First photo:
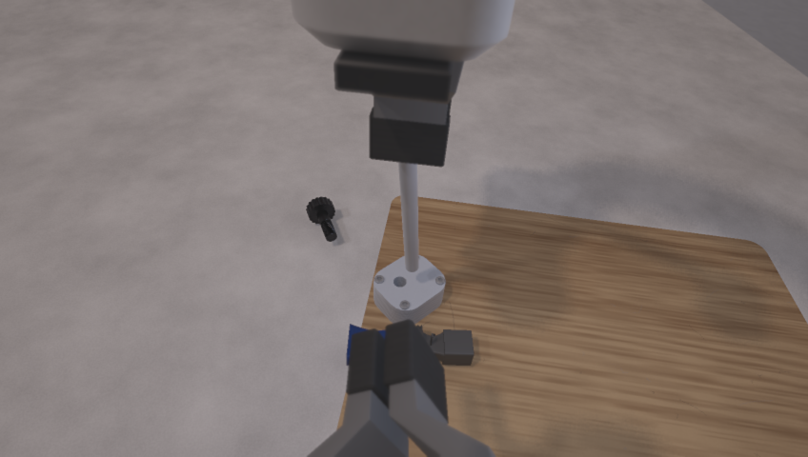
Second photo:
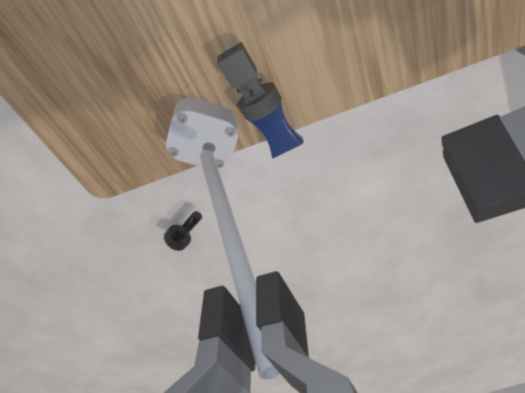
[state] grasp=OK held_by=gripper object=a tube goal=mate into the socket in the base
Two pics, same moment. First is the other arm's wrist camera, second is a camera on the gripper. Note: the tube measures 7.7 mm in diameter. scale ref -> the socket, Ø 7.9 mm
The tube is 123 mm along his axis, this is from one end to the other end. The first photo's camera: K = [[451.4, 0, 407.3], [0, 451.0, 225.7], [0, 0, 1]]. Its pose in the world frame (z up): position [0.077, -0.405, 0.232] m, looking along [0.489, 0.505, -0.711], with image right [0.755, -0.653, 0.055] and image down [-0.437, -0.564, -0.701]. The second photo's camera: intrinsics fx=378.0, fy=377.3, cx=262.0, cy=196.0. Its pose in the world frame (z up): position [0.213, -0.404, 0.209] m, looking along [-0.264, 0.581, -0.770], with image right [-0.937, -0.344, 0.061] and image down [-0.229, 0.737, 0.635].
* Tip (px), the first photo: (412, 266)
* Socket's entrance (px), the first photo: (399, 281)
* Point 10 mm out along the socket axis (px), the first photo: (400, 270)
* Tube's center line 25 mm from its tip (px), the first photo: (411, 242)
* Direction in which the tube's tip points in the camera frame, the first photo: [0.03, 0.55, 0.83]
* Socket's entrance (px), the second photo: (208, 148)
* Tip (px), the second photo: (206, 156)
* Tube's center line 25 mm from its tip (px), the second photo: (214, 182)
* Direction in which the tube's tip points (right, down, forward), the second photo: [-0.27, -0.60, 0.76]
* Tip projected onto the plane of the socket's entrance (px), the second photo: (208, 137)
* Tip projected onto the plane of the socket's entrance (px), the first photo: (410, 287)
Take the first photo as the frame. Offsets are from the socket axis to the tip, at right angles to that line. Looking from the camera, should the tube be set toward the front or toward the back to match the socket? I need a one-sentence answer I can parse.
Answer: It should be set toward the back.
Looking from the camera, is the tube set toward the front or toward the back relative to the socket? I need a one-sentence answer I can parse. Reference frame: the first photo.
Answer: It is set toward the front.
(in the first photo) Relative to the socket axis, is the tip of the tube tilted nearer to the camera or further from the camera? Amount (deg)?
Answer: 11° further
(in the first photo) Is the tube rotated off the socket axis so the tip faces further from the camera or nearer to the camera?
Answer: Further
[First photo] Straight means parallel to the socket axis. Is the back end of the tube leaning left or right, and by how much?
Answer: Left, 4°
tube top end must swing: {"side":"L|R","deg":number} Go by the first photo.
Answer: {"side":"R","deg":4}
